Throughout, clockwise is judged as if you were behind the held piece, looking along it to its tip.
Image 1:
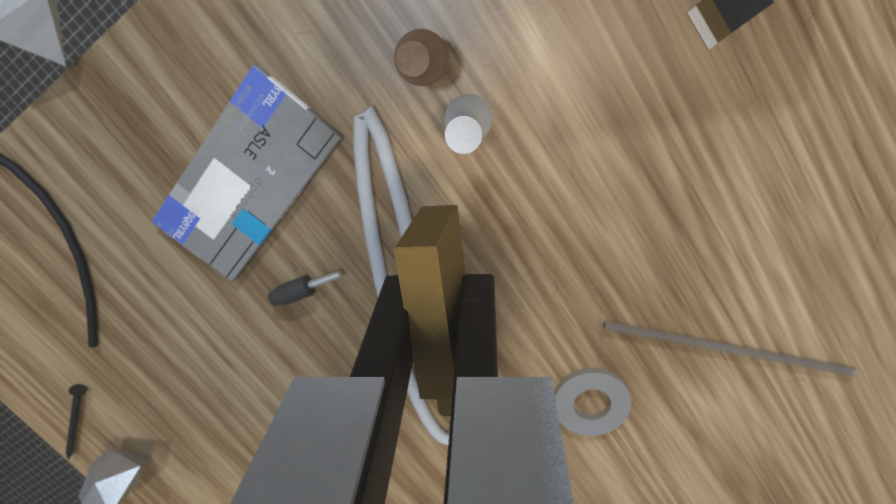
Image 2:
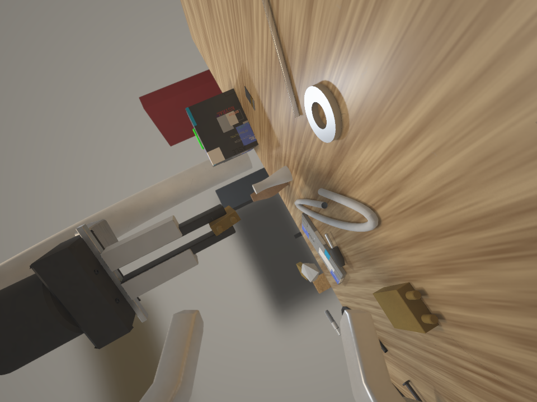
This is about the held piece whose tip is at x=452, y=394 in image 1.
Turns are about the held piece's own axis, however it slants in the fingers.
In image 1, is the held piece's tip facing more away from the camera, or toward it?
away

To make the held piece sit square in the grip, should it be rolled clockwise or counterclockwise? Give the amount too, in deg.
7 degrees counterclockwise

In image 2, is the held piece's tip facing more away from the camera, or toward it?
toward
